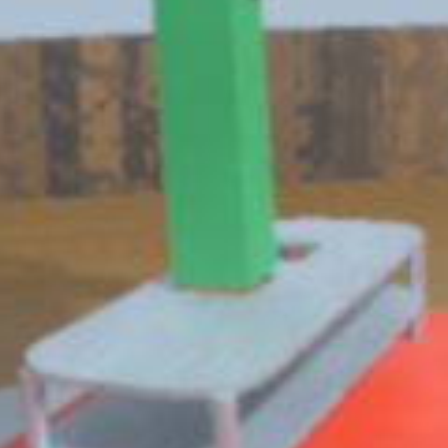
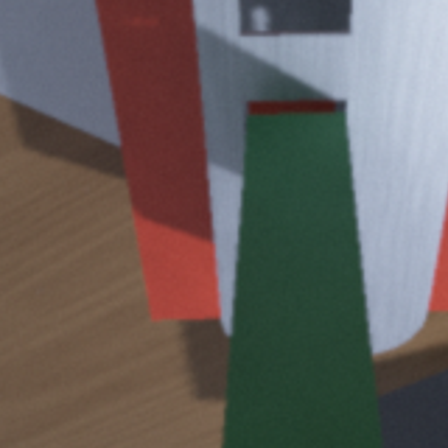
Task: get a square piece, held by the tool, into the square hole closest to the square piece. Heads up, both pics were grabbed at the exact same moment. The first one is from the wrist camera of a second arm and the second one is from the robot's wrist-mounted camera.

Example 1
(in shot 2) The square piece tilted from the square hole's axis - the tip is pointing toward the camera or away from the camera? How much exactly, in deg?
1° toward
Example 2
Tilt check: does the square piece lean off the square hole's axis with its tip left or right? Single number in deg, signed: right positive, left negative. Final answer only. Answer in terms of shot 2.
+2
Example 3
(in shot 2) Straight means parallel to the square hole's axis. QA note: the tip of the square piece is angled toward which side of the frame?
Right
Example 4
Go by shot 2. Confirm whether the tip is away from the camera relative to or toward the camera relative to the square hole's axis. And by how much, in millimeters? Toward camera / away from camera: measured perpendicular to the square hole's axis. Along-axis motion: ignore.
1.1 mm away
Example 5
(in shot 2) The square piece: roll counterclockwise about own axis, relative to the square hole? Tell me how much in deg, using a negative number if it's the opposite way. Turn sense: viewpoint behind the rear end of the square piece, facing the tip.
+2
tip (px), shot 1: [226, 274]
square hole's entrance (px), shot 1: [226, 282]
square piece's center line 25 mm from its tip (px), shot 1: [219, 179]
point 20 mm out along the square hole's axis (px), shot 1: [223, 206]
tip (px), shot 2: [298, 151]
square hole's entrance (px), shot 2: [294, 141]
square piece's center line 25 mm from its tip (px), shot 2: [299, 237]
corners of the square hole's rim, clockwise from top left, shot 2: [242, 101], [347, 99], [342, 178], [246, 180]
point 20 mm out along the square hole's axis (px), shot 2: [298, 204]
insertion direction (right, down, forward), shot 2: [-0.05, -0.58, 0.81]
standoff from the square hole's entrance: 2.3 mm
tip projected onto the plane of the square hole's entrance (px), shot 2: [297, 144]
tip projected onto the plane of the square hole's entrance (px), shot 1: [227, 283]
